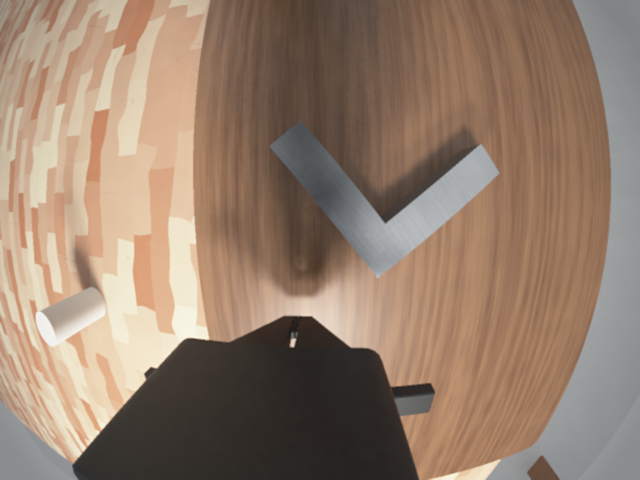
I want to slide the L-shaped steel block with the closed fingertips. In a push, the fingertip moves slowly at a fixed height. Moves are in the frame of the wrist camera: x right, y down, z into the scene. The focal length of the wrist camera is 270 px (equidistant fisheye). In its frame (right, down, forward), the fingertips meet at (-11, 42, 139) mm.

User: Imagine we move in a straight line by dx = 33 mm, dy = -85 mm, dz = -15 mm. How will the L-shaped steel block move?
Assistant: It slides, and turns clockwise by about 30° (seen from above).

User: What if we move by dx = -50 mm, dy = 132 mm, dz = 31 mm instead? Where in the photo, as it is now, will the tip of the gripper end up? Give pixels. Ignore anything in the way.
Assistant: (245, 450)
